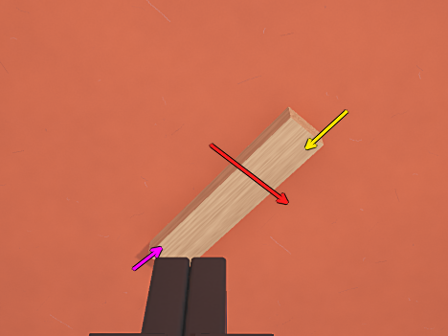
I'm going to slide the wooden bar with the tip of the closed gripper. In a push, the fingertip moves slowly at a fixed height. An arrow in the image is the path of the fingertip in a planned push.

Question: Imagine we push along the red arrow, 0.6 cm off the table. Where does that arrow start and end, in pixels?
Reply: From (211, 145) to (286, 202)

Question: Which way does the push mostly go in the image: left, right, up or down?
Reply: right

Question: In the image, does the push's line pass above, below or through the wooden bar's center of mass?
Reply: Above it

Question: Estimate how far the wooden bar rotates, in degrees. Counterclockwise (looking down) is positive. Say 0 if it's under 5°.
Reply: -45
